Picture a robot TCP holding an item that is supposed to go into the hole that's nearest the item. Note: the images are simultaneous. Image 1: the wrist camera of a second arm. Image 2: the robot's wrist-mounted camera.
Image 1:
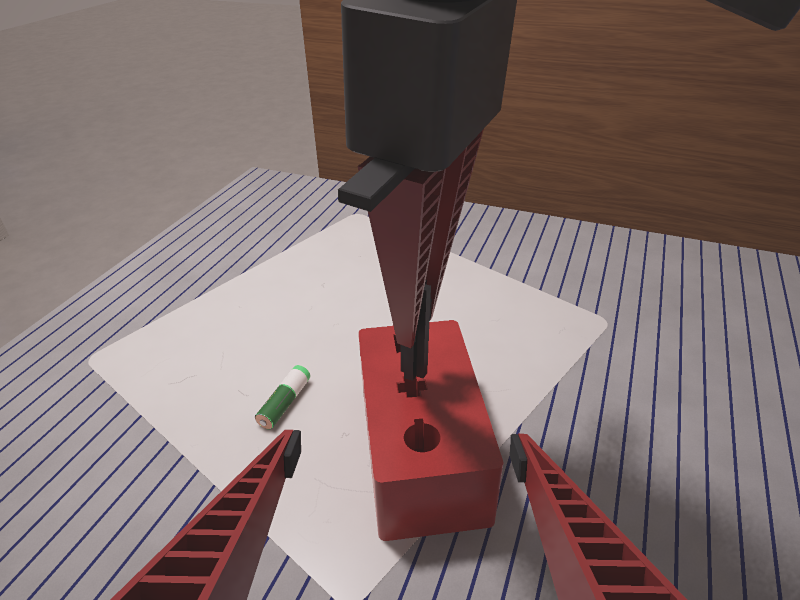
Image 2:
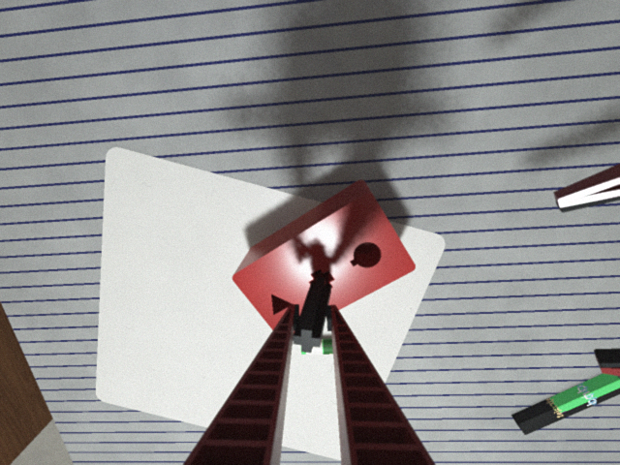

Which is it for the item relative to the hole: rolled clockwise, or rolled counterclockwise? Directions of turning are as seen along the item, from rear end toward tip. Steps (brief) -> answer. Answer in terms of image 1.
Across its tip, its midline runs from (402, 368) to (425, 376)
Matched to the hole, that would run from (401, 373) to (426, 371)
So it's rolled about 34° clockwise
=> Clockwise

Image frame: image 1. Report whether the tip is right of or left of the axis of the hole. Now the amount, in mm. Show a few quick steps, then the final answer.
Tip at (413, 372), hole at (411, 385)
Gap along the axis ≈ 11.6 mm
Pushed straight in, it lands at (413, 386)
Its miss has a component of 2.1 px right
Scale that way ≈ 1.7 px/mm
Offset = 2.1 / 1.7 = 1.2 mm
=> Right, 1.2 mm

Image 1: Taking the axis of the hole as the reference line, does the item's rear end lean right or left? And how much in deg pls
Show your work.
Tip at (413, 372)
10 mm back along its center line: (414, 358)
If it were straight, that would be at (413, 359)
The difference has a component of 0.5 px right
At about 1.77 px/mm, that's 0.5 / 1.77 = 0.3 mm
Its rear end leans asin(0.3 / 10) = 2° that way, so its tip points left
=> Right, 2°
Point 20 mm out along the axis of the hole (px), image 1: (411, 361)
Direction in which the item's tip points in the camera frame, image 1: [-0.01, 0.86, 0.51]
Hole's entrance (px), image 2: (321, 280)
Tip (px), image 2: (321, 286)
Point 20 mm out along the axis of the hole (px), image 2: (321, 294)
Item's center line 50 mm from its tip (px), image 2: (308, 332)
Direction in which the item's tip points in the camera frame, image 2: [0.17, -0.34, 0.92]
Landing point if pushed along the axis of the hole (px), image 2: (321, 279)
